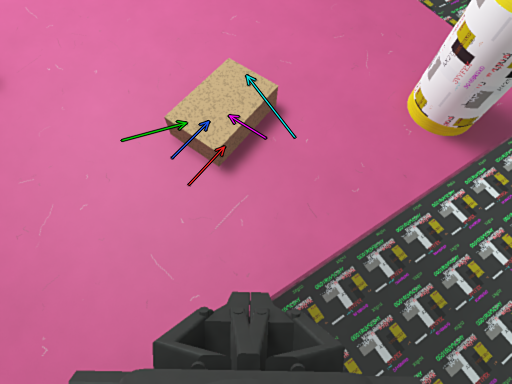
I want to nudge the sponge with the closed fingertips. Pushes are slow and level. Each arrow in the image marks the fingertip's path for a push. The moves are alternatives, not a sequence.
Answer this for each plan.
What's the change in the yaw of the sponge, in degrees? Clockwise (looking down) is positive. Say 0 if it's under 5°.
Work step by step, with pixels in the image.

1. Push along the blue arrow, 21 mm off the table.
Center of mass: (224, 110)
Path: (172, 157) to (208, 121)
Looking along the push, its line passes 1 mm right of the center of mass.
That leaves almost no lever to turn it.
Answer: 0

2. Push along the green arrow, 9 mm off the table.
Center of mass: (224, 110)
Path: (122, 140) to (185, 123)
The line of the push goes through the center of mass.
That leaves almost no lever to turn it.
Answer: 0
